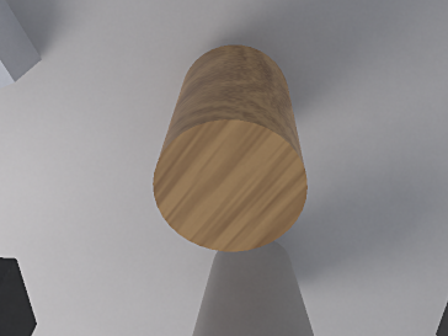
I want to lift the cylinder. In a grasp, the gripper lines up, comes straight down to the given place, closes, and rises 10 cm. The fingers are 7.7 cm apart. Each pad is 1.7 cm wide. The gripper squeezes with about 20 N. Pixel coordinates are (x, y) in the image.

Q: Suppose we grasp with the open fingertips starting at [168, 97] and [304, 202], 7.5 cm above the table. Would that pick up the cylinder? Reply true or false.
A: true
